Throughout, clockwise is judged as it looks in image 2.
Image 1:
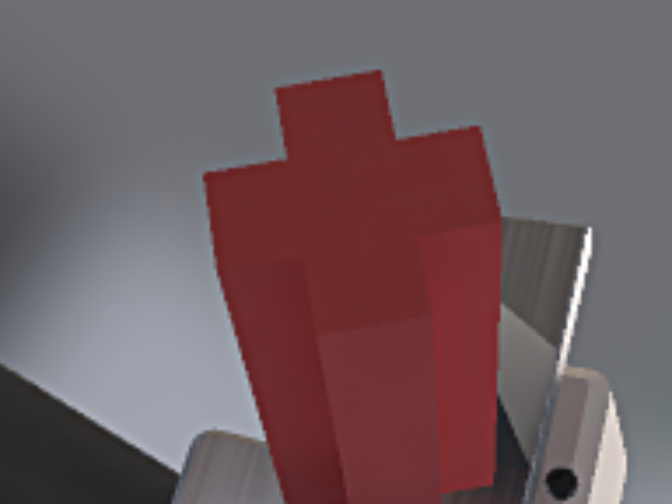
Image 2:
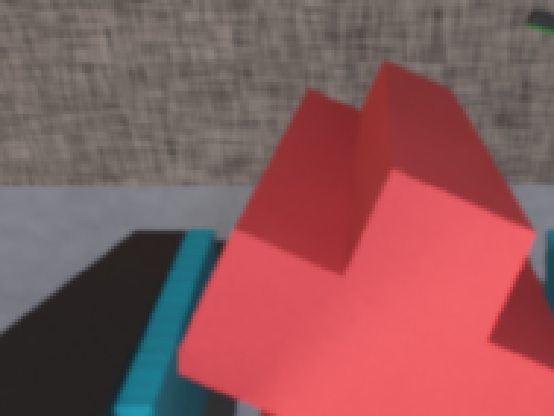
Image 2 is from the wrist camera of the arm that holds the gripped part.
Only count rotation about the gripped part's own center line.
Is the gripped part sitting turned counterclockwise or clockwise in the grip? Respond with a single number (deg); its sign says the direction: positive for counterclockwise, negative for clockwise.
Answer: -24.1
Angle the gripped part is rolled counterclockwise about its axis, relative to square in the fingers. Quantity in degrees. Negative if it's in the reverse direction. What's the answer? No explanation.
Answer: -24.1
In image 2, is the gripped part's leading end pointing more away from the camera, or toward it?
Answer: away
